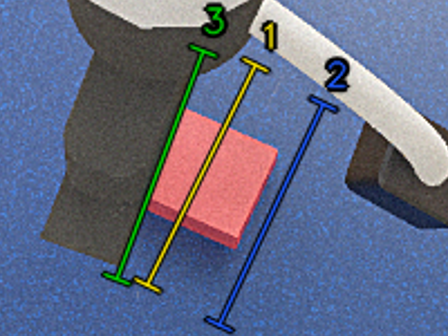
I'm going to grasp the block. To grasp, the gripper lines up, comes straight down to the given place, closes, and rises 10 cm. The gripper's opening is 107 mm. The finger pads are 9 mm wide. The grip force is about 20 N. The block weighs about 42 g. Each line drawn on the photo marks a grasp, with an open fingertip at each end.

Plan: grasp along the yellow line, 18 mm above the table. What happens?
It's held firmly, and lifts cleanly.
